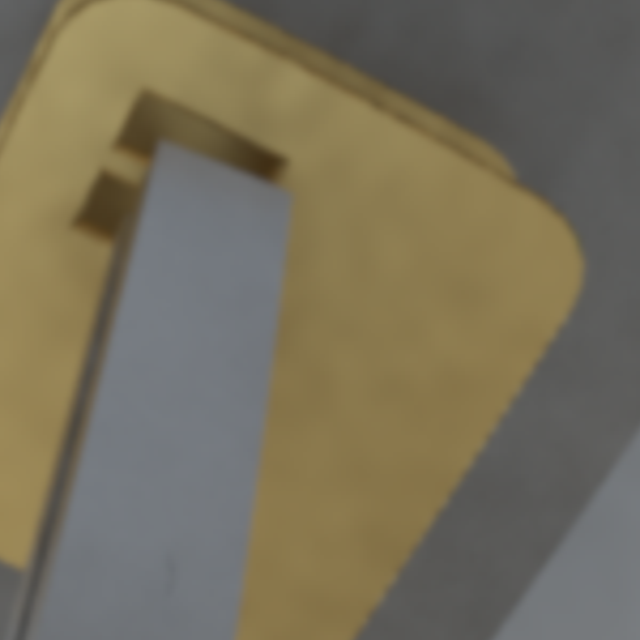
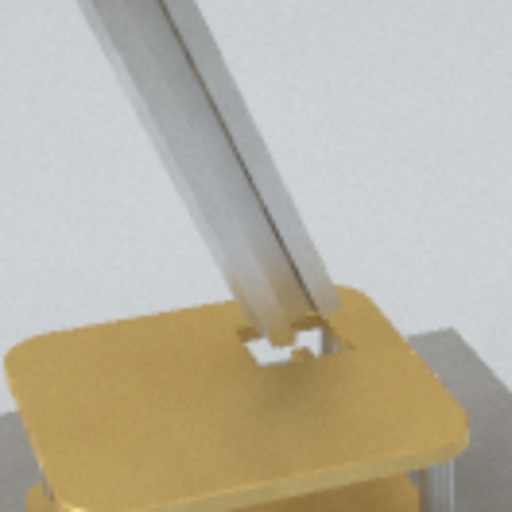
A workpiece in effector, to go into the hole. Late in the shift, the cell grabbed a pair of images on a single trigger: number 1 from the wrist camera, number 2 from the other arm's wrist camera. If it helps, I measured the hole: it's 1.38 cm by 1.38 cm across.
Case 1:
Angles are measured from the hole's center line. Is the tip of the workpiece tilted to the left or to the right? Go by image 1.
The tip is tilted to the right.
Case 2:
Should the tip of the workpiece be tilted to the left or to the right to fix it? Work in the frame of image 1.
The tip should be tilted to the left.
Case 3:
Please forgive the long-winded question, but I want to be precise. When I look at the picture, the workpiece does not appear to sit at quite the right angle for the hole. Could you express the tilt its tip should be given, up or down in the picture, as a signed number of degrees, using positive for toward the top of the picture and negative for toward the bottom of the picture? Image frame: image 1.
-19°
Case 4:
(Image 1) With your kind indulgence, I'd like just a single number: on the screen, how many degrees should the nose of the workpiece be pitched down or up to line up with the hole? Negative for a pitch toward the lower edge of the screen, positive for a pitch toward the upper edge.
-19°
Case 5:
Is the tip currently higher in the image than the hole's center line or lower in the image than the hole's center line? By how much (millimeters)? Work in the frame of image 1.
Lower, 0.9 mm
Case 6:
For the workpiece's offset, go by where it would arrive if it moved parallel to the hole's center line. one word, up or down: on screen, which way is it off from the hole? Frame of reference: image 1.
down
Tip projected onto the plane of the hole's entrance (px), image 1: (197, 203)
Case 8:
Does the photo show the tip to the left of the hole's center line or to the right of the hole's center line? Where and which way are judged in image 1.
Right
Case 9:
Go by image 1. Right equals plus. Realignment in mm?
-1.6 mm
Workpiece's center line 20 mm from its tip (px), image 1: (172, 359)
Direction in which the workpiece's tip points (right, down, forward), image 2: [0.34, 0.73, 0.59]
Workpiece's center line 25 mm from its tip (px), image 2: (224, 175)
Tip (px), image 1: (200, 218)
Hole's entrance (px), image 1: (179, 193)
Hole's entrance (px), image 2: (293, 337)
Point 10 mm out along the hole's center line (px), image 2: (289, 277)
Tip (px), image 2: (293, 312)
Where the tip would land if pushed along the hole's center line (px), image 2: (295, 342)
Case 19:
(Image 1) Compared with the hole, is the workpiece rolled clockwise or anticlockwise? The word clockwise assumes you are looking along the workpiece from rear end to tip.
Anticlockwise
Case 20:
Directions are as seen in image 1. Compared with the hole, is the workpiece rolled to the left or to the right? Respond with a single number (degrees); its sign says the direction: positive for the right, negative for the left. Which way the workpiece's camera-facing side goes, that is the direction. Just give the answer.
-5
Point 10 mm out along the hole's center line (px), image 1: (185, 222)
